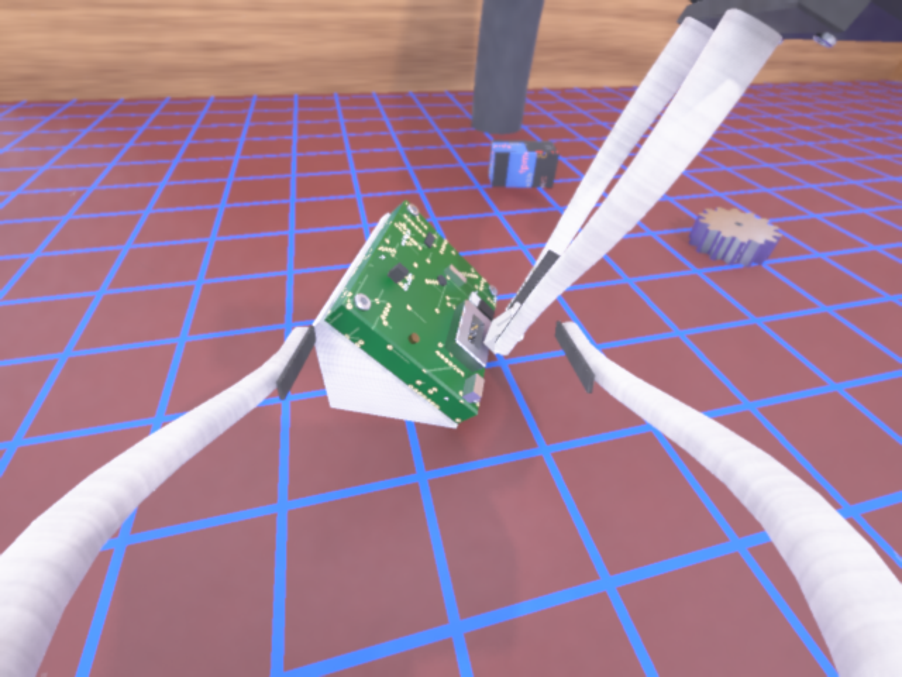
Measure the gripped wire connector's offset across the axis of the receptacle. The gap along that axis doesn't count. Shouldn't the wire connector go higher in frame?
Yes
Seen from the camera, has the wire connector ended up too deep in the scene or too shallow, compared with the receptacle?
Too deep
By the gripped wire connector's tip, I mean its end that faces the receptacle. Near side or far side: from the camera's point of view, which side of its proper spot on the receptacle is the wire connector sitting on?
Far side
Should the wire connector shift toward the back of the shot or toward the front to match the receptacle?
Toward the front
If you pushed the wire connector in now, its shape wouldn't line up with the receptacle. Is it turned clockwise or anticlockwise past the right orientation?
It's turned clockwise past it.
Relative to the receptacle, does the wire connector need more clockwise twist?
No.
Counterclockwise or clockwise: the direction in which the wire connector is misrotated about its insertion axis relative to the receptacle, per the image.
clockwise
